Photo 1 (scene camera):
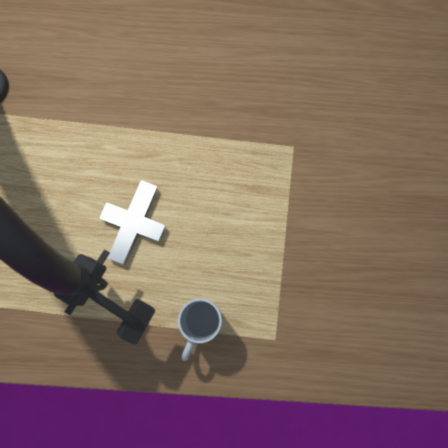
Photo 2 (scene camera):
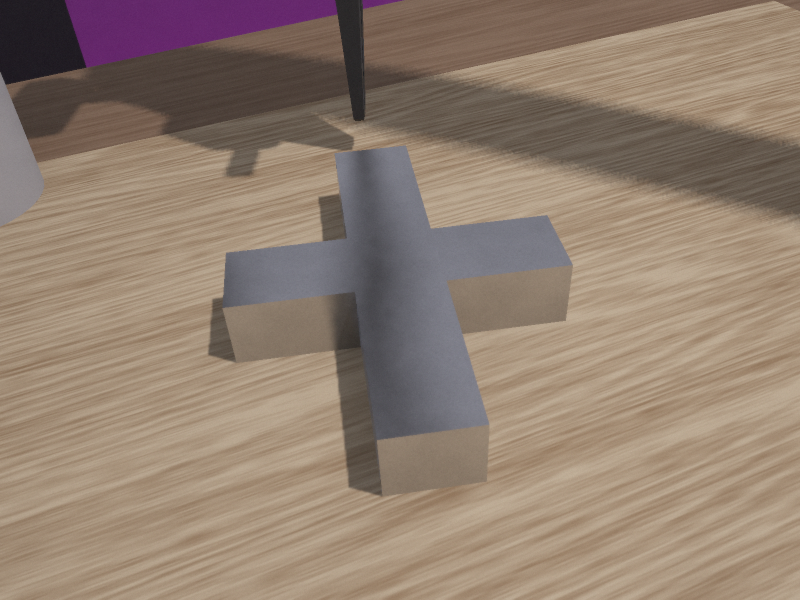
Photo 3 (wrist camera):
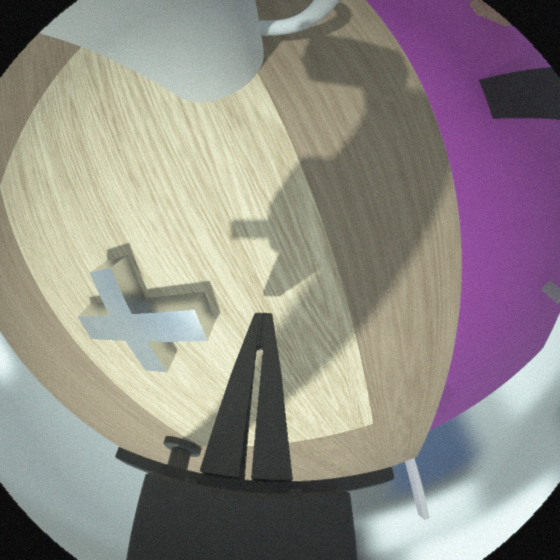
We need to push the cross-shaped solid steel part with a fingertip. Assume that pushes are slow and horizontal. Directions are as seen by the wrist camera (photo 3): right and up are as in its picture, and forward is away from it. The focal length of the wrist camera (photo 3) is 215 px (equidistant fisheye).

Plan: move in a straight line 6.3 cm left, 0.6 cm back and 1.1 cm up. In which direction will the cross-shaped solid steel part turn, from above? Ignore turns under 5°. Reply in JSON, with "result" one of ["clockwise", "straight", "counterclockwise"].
{"result": "counterclockwise"}

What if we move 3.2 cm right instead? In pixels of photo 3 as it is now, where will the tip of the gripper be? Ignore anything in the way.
[308, 314]

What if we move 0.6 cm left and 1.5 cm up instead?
[254, 292]

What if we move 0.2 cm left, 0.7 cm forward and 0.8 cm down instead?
[261, 324]

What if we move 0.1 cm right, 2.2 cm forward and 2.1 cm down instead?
[266, 335]
